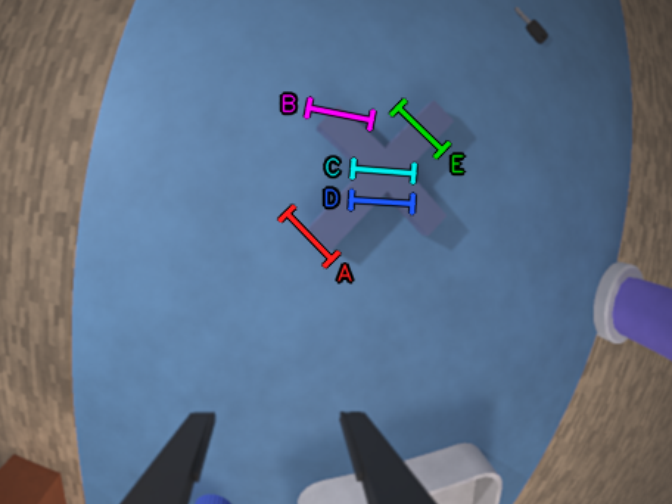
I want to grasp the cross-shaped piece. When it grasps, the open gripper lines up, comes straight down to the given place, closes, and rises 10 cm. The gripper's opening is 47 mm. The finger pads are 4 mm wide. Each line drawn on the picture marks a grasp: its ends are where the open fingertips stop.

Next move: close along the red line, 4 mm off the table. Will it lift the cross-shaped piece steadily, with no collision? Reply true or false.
false
